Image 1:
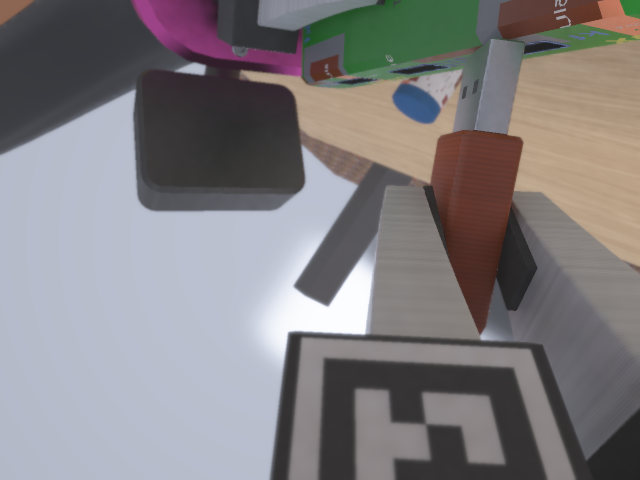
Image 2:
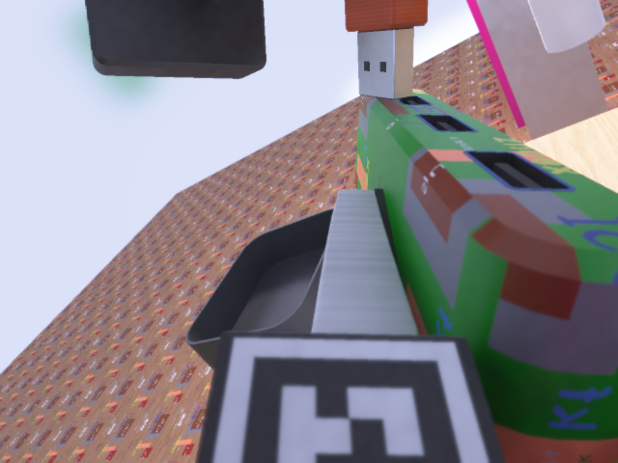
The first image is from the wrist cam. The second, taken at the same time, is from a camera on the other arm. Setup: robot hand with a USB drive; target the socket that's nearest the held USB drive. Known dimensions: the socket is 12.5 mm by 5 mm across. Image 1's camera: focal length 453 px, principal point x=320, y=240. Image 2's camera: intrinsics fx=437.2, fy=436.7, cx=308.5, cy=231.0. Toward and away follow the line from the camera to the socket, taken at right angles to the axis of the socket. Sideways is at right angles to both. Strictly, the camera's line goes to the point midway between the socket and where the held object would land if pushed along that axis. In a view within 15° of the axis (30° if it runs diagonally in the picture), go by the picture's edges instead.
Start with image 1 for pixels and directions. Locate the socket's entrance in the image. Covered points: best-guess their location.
x=518, y=50

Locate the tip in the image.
x=493, y=50

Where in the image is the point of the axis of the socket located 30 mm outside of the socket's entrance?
x=493, y=249

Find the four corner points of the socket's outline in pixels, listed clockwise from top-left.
x=474, y=54, x=543, y=41, x=568, y=45, x=497, y=58

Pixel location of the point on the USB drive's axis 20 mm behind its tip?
x=466, y=191

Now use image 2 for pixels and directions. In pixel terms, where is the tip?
x=384, y=96

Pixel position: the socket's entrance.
x=410, y=100

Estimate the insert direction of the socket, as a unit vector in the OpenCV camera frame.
[-0.02, 0.91, 0.41]

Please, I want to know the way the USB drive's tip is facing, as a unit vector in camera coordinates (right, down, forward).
[0.08, 0.91, 0.41]

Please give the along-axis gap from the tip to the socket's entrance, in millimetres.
0.6

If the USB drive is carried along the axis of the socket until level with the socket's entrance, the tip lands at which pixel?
x=384, y=99

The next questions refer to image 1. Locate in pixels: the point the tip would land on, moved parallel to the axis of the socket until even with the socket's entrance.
x=493, y=45

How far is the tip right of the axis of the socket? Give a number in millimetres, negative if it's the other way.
-3.4

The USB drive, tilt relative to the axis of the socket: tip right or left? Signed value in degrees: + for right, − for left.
4

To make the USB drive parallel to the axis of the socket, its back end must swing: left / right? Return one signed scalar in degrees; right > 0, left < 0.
4

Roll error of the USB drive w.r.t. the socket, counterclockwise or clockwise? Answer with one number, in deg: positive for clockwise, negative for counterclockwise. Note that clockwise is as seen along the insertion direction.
-27

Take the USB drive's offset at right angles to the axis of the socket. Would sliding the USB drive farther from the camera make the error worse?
No

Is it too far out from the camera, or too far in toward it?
Too far in toward the camera, 3.9 mm.

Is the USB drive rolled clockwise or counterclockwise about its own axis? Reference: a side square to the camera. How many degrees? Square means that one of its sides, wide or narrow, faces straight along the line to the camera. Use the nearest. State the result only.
17 degrees clockwise

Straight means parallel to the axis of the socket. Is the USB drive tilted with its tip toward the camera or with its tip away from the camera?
It's tilted 4° with its tip away from the camera.

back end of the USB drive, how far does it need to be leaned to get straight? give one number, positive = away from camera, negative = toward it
+4°
